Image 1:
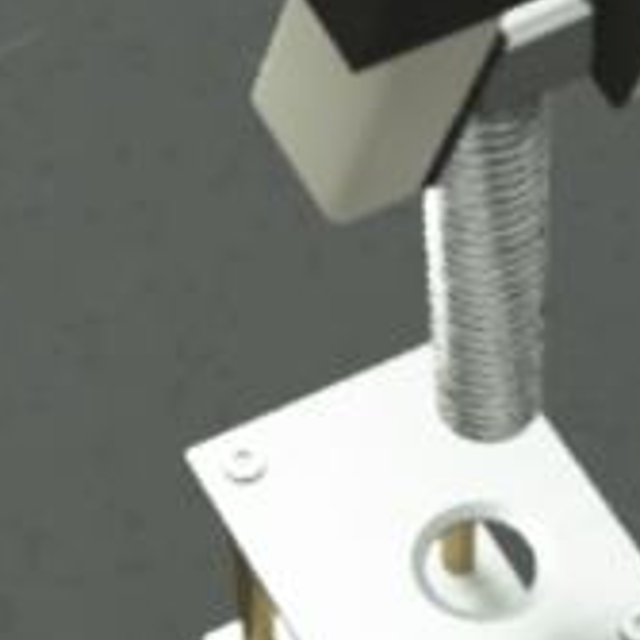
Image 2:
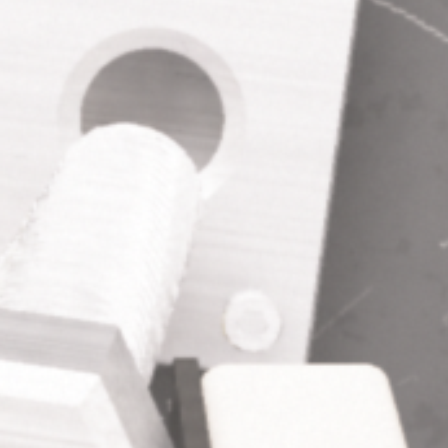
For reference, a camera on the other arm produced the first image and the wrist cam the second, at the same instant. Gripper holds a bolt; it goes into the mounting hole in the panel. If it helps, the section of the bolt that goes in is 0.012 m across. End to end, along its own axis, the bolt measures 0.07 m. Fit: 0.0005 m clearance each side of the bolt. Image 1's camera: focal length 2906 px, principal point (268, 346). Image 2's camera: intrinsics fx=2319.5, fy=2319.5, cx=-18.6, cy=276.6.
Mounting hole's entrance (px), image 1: (482, 560)
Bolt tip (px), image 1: (488, 401)
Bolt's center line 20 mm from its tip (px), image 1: (487, 292)
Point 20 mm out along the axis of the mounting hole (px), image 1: (484, 461)
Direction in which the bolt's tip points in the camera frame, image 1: [0.07, 0.57, 0.82]
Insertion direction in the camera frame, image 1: [0.05, 0.60, 0.80]
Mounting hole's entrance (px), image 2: (151, 121)
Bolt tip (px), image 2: (128, 198)
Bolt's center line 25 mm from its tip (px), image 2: (85, 288)
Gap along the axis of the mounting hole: 31 mm
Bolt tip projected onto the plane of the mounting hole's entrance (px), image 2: (153, 122)
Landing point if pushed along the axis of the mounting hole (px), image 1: (484, 560)
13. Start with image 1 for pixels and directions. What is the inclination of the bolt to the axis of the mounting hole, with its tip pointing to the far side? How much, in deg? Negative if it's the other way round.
2.5
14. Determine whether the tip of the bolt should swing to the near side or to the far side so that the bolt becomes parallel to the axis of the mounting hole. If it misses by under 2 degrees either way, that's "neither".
Near side
